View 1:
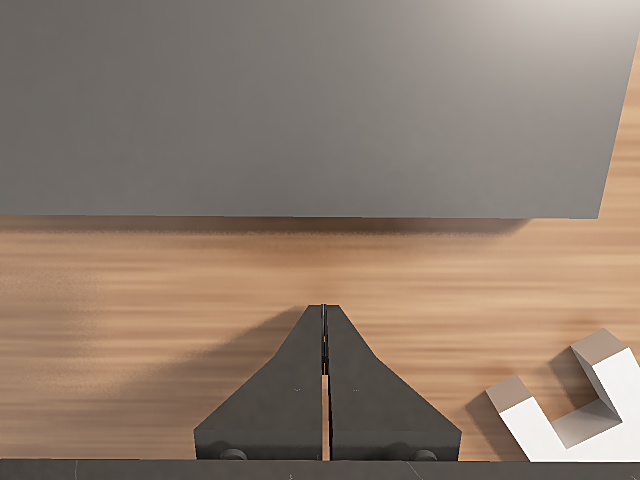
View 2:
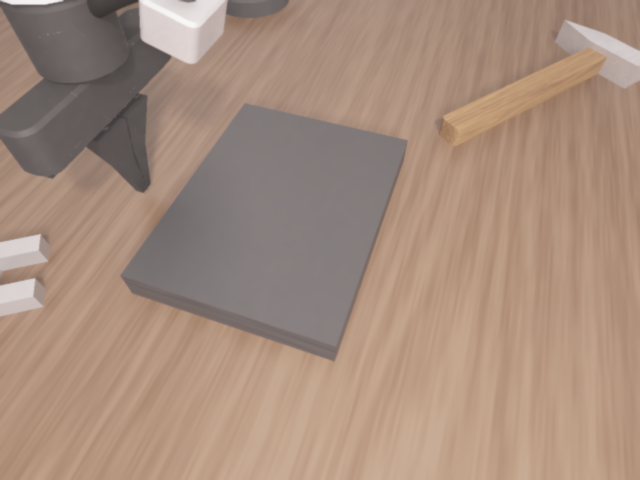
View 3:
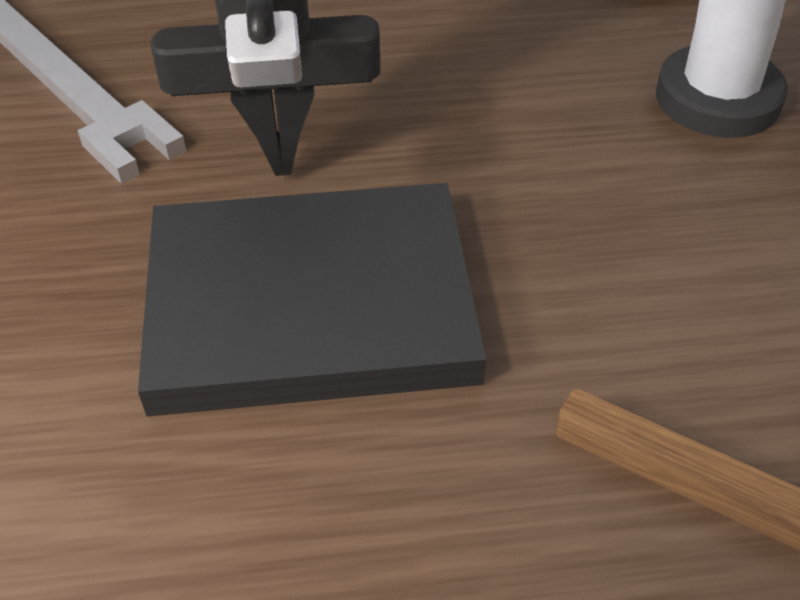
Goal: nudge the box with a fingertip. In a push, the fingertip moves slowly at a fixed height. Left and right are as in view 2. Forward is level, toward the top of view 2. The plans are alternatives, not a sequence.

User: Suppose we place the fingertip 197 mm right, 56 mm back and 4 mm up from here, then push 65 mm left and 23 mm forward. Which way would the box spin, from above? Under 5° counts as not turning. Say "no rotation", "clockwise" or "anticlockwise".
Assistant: no rotation

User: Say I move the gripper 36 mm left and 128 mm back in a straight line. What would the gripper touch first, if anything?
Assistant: Nothing

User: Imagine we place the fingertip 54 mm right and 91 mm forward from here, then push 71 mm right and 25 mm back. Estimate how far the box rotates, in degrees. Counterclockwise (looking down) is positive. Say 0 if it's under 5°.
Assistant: -22

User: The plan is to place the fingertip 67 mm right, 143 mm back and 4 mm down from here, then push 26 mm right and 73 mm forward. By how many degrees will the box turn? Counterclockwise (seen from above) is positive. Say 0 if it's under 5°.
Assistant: 0

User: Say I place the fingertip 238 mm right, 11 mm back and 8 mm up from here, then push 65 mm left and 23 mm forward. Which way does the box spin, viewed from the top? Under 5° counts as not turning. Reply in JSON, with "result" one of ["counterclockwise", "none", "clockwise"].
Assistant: {"result": "counterclockwise"}

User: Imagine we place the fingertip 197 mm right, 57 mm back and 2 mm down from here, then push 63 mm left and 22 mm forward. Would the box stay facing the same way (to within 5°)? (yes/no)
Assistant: yes

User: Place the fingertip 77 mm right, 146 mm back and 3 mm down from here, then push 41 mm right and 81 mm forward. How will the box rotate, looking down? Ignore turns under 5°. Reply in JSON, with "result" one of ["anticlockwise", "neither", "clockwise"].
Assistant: {"result": "anticlockwise"}

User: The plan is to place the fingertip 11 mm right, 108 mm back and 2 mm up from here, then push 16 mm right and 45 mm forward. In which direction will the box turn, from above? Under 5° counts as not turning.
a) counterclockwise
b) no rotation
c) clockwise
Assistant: c

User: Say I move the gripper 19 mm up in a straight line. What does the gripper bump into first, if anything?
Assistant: Nothing

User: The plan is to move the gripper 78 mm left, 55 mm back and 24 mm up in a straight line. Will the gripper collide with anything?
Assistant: No.
